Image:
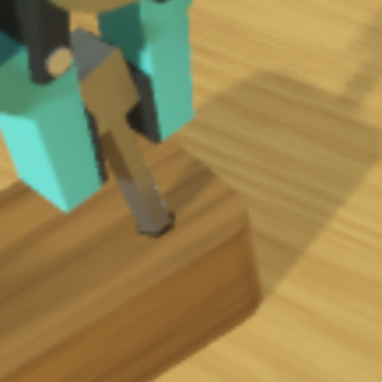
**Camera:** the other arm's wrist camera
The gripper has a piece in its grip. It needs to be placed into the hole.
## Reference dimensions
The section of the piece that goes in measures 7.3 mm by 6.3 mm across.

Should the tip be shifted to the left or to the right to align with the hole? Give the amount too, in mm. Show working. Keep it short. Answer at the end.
Tip at (154,220), hole at (156,222)
Gap along the axis ≈ 0.7 mm
Pushed straight in, it lands at (154,223)
Its miss has a component of 1.4 px to the left
Scale that way ≈ 5.1 px/mm
Offset = 1.4 / 5.1 = 0.3 mm
Answer: 0.3 mm right
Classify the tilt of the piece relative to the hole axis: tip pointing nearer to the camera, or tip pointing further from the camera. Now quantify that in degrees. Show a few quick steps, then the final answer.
If it were straight, the piece would be seen about 48° from end-on
It's seen about 40° from end-on
Its tail end leans 48 - 40 = 8° nearer to the camera, so its tip points further from the camera
Answer: 8° further
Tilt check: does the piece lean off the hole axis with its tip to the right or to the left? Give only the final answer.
right
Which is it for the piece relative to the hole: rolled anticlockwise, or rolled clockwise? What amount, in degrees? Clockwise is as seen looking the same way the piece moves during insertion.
Hard to tell from this view: probably between 18° clockwise and 15° anticlockwise. I'd look again from closer, or from another side.
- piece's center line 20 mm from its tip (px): (124,156)
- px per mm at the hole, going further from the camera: 3.4
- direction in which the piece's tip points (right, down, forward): [0.24, 0.55, 0.80]
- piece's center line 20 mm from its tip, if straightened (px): (134,142)
